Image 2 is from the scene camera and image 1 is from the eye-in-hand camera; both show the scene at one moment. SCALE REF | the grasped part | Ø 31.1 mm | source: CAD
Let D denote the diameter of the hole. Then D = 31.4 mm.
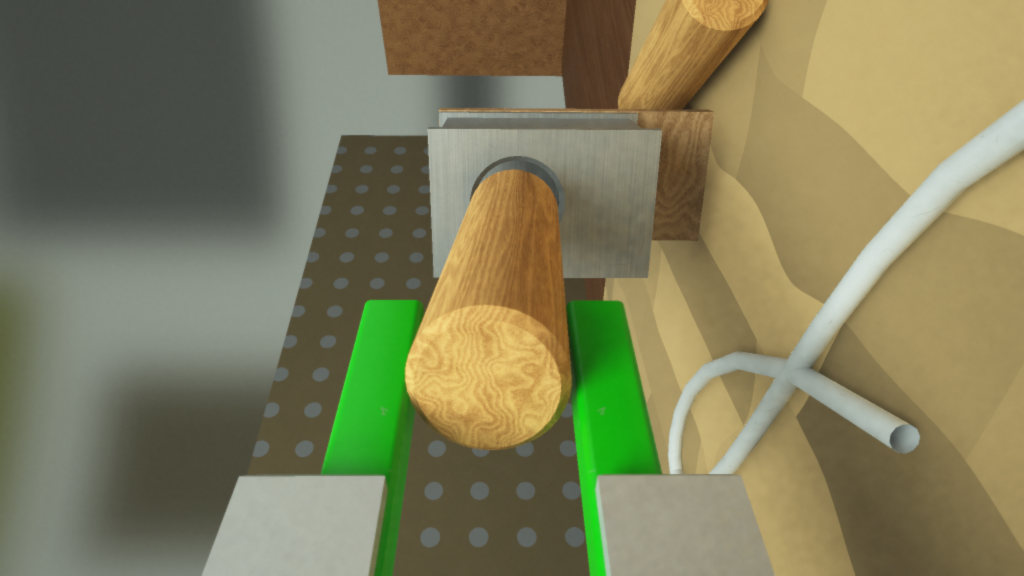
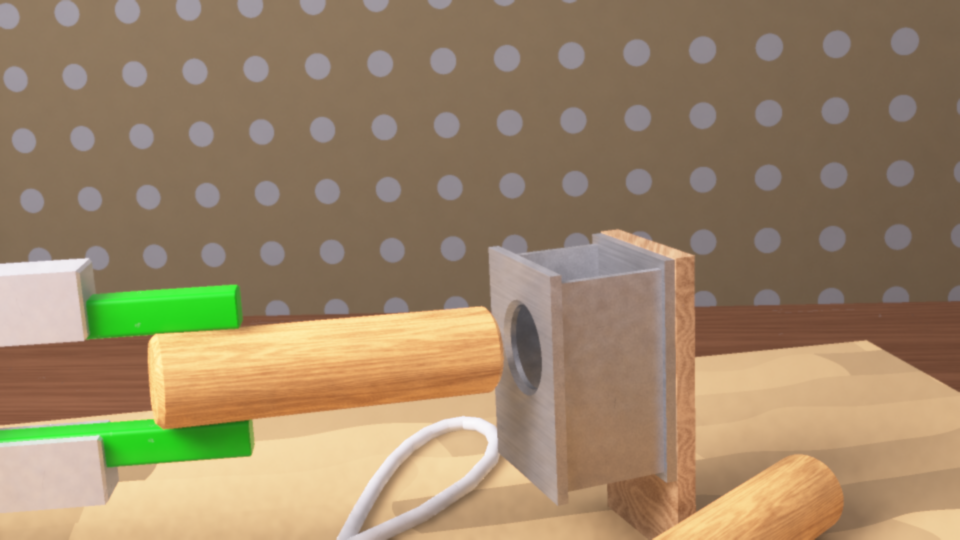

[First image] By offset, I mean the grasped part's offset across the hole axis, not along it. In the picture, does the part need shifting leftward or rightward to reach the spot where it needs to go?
It needs shifting rightward.
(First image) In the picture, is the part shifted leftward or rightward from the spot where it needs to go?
It's shifted leftward.
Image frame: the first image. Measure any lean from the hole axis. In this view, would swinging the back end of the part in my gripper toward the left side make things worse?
Yes
